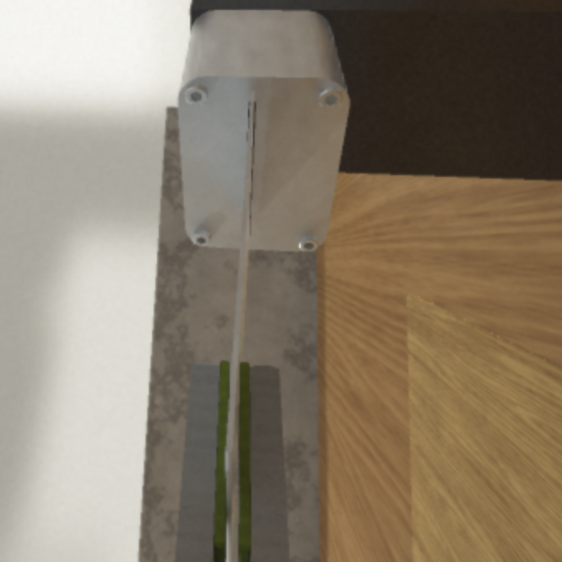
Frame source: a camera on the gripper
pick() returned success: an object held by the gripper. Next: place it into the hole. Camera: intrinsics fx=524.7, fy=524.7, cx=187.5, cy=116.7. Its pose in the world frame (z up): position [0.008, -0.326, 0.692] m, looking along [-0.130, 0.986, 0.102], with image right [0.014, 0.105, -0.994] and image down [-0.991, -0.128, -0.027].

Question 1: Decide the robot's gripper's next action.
Tilt the object's rear end 2 degrees right, pivoting on its tip. Shift the object 5.1 mm away from the camera. Then guide it straight in.

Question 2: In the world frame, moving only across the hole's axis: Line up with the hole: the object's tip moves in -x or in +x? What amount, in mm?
-x, 4.5 mm

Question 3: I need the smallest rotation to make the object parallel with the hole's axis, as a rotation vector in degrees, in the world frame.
[2, -1, 1]

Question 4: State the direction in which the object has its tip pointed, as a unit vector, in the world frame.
[0.50, 0.87, -0.04]

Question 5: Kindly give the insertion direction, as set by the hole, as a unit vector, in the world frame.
[0.49, 0.87, 0.00]
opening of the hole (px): [249, 176]
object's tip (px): [250, 167]
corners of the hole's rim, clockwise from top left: [248, 102], [256, 102], [249, 236], [243, 236]
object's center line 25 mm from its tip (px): [246, 233]
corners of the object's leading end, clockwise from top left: [250, 95], [254, 96], [249, 225], [246, 225]
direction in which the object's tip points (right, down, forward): [0.13, -0.60, 0.79]
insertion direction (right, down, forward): [0.10, -0.60, 0.80]
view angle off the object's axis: 43 degrees
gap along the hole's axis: 1.6 mm
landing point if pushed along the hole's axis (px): [250, 163]
